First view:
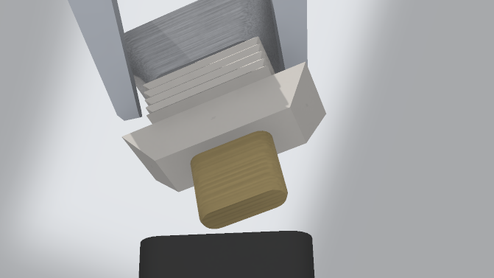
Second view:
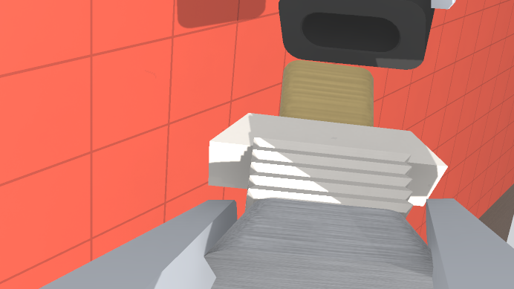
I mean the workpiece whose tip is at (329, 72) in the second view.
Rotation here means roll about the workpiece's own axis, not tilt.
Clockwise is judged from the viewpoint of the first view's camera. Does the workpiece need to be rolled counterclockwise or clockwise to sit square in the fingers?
clockwise

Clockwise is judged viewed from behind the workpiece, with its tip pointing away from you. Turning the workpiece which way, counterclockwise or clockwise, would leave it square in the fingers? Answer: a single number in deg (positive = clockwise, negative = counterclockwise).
-14

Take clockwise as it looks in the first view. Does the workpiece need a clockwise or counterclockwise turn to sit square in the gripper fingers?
clockwise

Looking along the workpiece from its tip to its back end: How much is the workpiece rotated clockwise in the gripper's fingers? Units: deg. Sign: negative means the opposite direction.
-14

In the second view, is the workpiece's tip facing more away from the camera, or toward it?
away
